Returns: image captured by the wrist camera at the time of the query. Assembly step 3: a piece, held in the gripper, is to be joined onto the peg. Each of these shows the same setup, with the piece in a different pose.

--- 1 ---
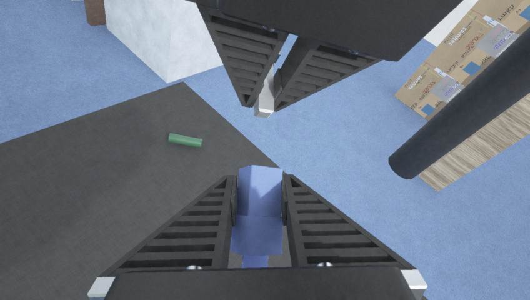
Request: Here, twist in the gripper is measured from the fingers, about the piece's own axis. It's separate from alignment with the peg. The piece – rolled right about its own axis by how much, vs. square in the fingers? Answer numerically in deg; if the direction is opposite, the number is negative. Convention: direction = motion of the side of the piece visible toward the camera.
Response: 25

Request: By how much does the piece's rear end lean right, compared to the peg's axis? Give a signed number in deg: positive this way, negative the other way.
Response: -3

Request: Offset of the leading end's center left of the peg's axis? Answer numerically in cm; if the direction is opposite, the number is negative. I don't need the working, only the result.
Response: 0.2
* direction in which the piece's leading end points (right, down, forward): [0.05, -0.98, 0.21]

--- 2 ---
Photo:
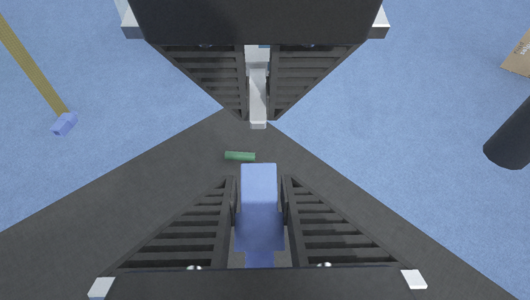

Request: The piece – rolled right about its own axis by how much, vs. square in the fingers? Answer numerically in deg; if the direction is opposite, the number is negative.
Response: 0

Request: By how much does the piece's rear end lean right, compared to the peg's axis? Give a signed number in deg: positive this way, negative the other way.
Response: 0

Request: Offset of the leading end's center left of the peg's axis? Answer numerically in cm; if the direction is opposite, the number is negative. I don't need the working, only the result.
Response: 0.0
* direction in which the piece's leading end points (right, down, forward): [-0.02, -0.94, 0.35]

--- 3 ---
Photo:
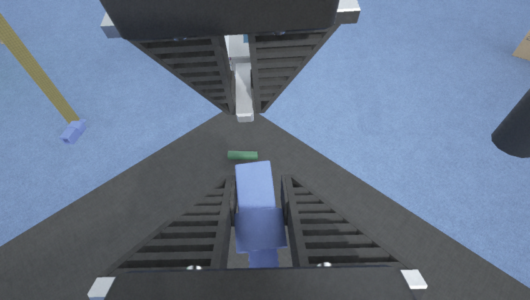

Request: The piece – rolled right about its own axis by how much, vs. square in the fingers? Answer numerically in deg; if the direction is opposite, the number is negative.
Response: -5

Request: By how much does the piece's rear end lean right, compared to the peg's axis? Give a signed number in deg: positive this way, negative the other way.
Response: 4

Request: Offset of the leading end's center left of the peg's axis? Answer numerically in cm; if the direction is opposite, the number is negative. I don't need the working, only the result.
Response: -0.4
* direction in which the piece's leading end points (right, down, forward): [-0.11, -0.91, 0.39]

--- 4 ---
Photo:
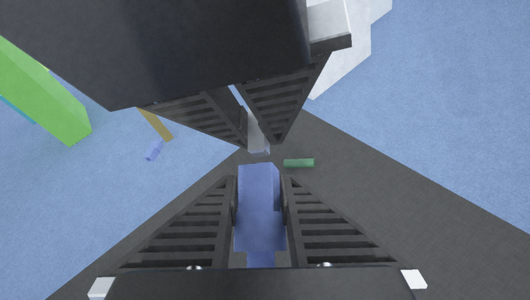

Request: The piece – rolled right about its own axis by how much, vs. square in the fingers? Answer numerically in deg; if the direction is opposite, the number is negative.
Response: -16

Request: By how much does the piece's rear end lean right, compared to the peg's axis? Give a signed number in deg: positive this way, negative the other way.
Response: 0

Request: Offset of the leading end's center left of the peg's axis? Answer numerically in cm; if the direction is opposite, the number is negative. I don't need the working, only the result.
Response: 0.0
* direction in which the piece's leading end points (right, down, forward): [-0.02, -0.94, 0.35]

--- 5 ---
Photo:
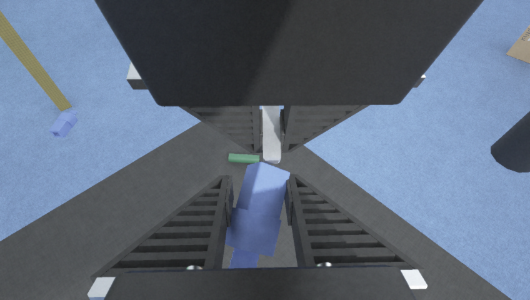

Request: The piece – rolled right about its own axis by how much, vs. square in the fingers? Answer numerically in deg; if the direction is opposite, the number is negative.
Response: 26

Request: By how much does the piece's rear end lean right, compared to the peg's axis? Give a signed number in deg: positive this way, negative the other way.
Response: -15

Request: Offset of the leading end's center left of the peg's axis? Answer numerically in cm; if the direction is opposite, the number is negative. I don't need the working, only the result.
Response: 0.2
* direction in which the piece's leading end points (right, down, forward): [0.25, -0.93, 0.28]

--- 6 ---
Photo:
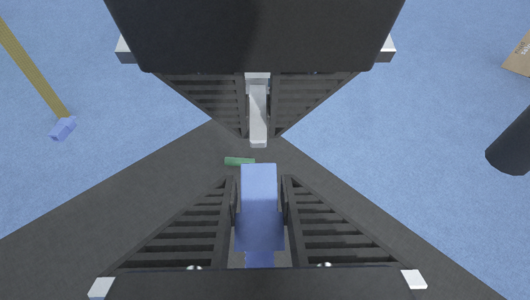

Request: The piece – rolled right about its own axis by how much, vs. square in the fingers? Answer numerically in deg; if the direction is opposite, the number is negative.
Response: 0

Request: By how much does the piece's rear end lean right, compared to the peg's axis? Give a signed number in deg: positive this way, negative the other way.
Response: 0

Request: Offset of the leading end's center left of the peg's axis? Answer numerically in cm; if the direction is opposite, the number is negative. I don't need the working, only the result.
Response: 0.0
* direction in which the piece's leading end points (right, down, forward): [-0.02, -0.94, 0.35]

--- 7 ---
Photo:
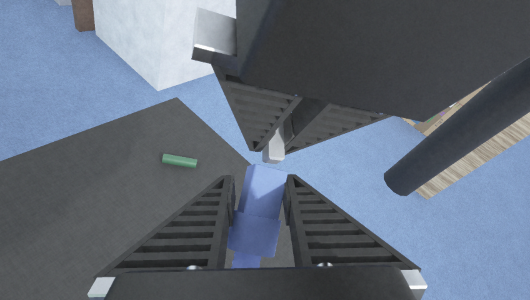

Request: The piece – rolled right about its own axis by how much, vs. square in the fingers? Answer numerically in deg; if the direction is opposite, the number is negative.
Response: 15

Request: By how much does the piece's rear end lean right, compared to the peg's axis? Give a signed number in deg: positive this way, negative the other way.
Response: -13

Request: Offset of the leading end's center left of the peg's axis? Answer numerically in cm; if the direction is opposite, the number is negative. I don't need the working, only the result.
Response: 0.3
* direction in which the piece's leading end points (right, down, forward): [0.21, -0.96, 0.20]

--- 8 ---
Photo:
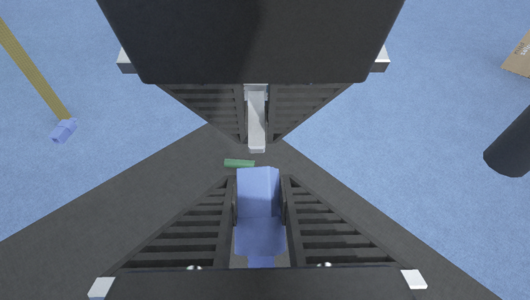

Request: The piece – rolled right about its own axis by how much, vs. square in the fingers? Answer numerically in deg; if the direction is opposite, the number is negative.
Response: -20

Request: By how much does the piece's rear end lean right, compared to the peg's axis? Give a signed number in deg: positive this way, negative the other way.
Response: 1

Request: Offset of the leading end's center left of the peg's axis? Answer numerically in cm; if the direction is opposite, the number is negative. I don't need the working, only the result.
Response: -0.1
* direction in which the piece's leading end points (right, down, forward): [-0.03, -0.98, 0.17]
